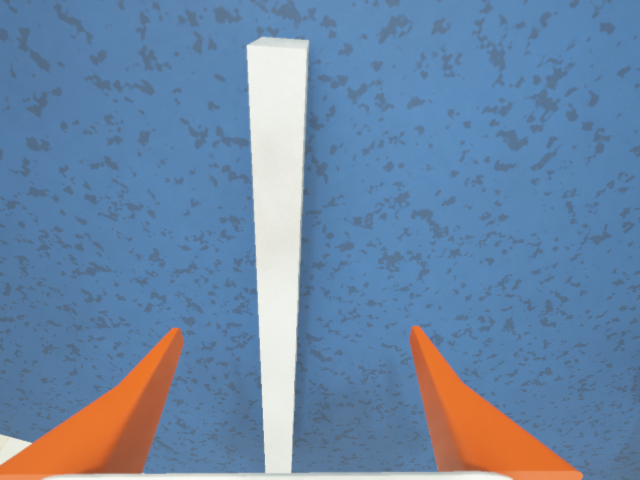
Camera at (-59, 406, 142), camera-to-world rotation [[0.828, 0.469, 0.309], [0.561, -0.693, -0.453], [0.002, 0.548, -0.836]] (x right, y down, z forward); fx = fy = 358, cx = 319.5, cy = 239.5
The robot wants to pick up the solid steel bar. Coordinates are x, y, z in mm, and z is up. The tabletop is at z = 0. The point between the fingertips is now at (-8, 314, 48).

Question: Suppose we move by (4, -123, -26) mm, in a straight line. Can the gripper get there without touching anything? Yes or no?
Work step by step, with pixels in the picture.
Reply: Path of the gripper's tip: (296, 333) to (195, 420)
Height above the table: 48 mm to 21 mm
After 94 mm, a finger hits the solid steel bar at (293, 403).
Answer: No
